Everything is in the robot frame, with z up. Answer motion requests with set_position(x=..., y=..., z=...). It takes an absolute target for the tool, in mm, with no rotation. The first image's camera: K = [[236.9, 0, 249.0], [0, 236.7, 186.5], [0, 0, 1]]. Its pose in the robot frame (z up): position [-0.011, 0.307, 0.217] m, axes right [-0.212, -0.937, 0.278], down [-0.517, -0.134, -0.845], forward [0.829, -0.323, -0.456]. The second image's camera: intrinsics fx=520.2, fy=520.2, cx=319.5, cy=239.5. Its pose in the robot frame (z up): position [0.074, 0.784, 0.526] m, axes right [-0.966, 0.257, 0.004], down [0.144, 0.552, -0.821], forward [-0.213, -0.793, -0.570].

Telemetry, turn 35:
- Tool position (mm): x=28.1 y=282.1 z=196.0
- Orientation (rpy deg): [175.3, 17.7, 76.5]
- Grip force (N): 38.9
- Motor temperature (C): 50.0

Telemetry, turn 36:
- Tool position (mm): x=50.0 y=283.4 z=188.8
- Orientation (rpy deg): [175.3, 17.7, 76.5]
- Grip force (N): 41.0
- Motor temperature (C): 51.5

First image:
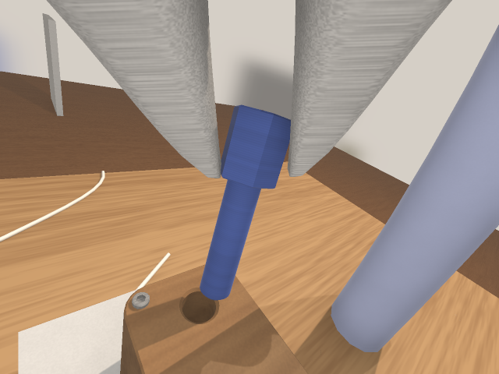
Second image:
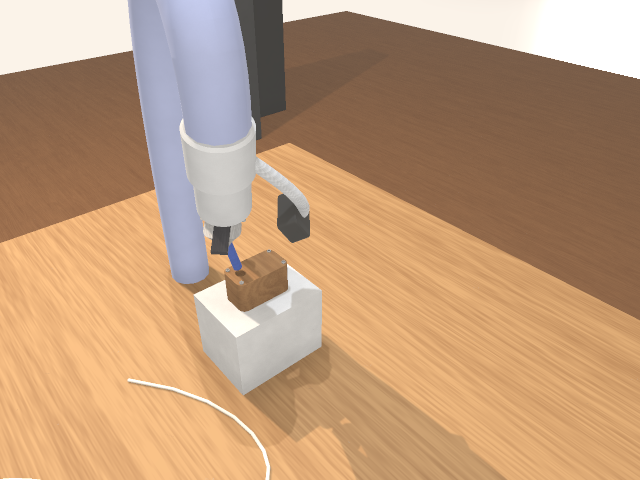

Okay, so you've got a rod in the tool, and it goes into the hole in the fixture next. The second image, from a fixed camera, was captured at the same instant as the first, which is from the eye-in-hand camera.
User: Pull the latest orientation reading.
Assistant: [175.3, 17.7, 76.5]
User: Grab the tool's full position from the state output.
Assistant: x=50.0 y=283.4 z=188.8
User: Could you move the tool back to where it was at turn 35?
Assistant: set_position(x=28.1, y=282.1, z=196.0)
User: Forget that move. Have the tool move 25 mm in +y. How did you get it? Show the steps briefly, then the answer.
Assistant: Now at x=50.0 y=283.4 z=188.8
Move by x=0.0 y=25.0 z=0.0
x: 50.0 + 0.0 = 50.0
y: 283.4 + 25.0 = 308.4
z: 188.8 + 0.0 = 188.8
So: set_position(x=50.0, y=308.4, z=188.8)
